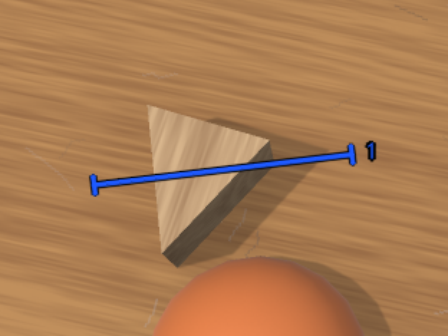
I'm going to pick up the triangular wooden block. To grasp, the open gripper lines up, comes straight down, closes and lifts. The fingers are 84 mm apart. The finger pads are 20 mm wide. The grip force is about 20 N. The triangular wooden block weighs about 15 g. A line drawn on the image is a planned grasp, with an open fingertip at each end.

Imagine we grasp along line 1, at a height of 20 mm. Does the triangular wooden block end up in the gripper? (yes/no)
yes
